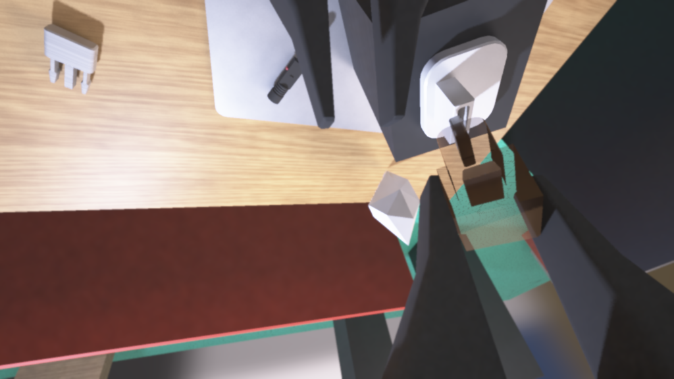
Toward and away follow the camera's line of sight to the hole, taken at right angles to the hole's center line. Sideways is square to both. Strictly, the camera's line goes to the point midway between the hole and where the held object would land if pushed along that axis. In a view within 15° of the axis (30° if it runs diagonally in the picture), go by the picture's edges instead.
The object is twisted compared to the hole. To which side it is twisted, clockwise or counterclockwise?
Counterclockwise
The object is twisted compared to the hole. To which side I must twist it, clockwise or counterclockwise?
Clockwise
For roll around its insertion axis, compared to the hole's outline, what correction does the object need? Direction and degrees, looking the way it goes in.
Clockwise 15°
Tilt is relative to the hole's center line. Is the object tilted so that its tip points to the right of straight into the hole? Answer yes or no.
yes
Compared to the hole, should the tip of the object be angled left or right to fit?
Left.
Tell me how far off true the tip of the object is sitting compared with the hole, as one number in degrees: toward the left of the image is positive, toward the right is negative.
-9°
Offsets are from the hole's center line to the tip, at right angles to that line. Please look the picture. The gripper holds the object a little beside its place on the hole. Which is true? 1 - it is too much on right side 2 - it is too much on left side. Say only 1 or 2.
2
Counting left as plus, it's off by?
3.0 mm
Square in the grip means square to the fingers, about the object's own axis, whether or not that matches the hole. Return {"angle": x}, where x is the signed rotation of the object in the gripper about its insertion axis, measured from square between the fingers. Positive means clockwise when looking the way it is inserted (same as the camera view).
{"angle": -31}
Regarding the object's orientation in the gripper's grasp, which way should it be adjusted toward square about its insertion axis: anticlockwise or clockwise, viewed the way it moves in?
Clockwise
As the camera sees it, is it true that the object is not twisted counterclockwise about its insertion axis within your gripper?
No
